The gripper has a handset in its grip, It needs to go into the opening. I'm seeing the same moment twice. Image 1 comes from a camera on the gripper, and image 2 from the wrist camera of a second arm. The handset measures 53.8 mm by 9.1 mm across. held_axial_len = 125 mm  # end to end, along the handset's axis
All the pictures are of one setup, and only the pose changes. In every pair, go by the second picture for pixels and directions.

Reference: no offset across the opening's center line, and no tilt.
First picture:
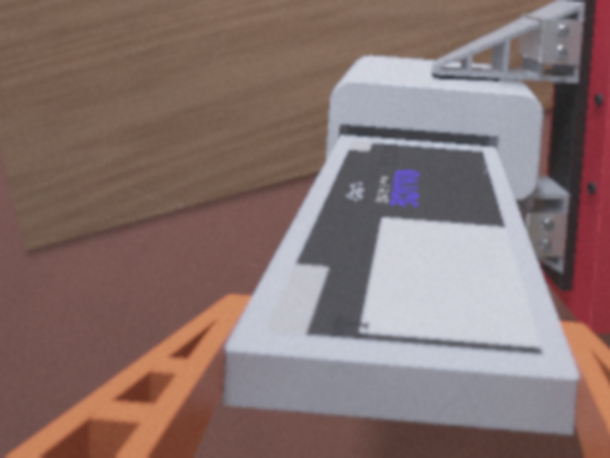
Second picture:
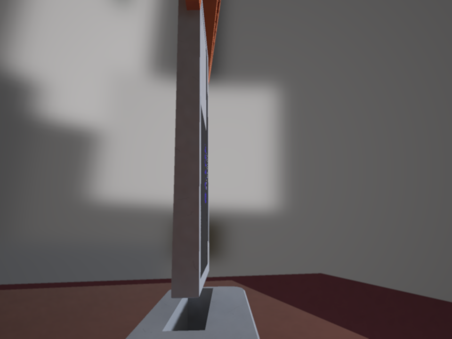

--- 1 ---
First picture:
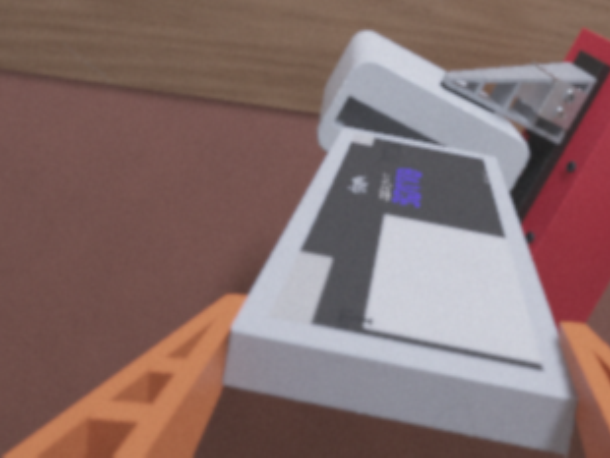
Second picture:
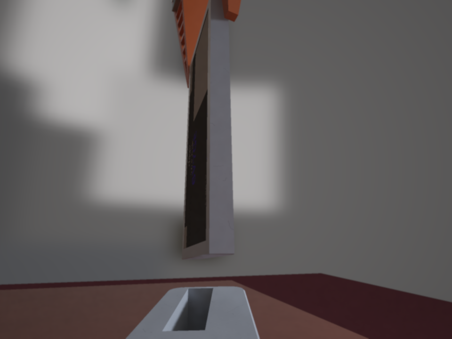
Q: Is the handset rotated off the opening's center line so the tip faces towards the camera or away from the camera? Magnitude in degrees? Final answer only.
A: 8° towards

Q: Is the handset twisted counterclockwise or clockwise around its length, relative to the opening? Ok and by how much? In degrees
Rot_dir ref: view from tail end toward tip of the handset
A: 19° counterclockwise

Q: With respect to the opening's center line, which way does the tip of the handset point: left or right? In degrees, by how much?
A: 1° left

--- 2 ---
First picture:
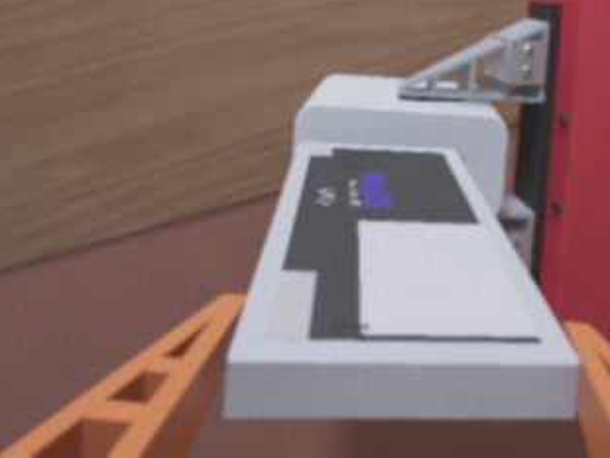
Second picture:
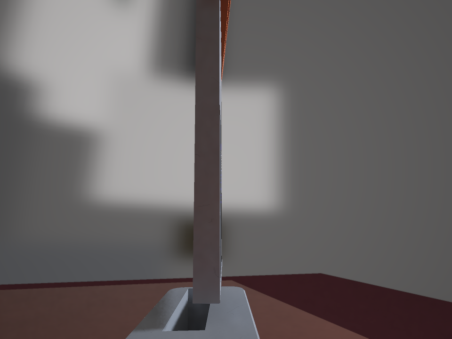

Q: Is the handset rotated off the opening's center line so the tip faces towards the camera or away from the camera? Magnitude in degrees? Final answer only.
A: 4° away

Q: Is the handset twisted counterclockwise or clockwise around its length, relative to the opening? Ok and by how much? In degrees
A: 0°

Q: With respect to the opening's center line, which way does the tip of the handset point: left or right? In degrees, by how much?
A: 0°

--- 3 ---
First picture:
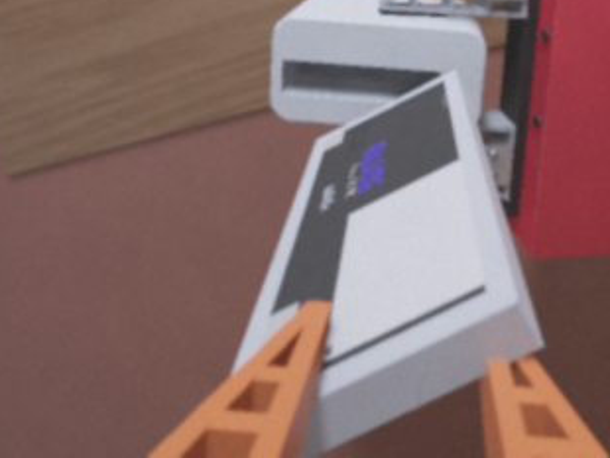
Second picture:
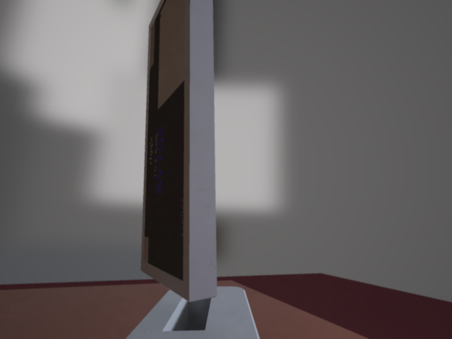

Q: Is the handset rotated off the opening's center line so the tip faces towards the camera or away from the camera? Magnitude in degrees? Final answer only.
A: 3° away

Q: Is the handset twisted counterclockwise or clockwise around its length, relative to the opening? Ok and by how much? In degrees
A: 32° counterclockwise

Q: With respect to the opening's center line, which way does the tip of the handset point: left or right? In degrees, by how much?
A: 1° right

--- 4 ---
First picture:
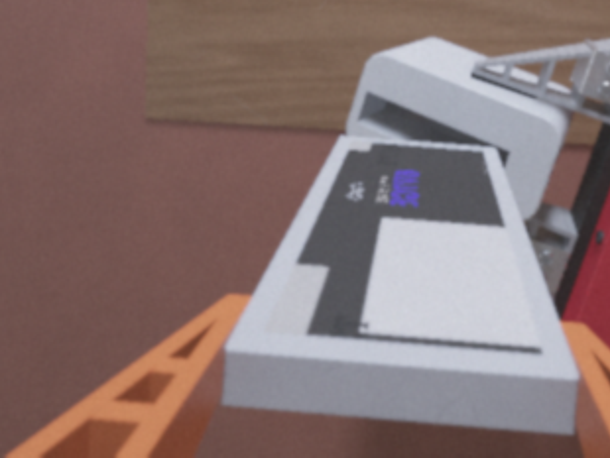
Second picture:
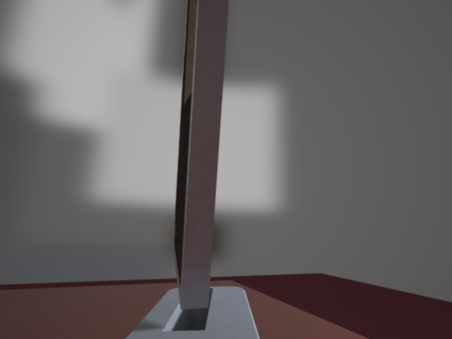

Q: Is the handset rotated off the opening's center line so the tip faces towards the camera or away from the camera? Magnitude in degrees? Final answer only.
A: 17° away

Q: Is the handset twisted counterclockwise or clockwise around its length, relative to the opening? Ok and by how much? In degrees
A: 14° counterclockwise

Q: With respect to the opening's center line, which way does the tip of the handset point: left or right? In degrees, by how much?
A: 3° left

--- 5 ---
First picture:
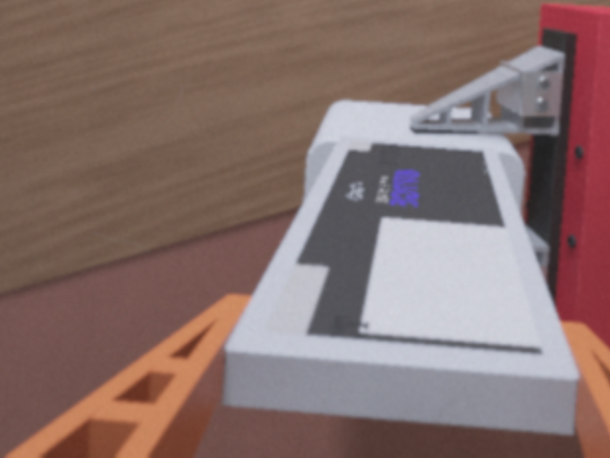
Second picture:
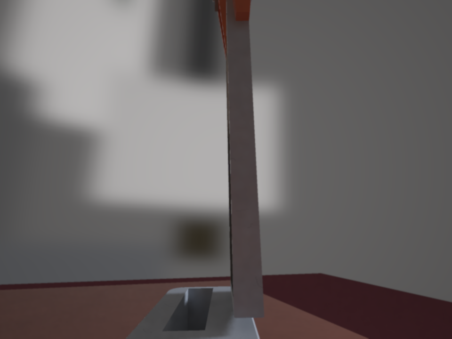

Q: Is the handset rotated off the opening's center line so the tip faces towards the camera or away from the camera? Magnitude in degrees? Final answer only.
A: 3° towards

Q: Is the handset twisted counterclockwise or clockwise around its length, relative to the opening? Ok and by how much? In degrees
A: 0°

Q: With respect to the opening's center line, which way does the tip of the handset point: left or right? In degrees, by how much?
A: 0°
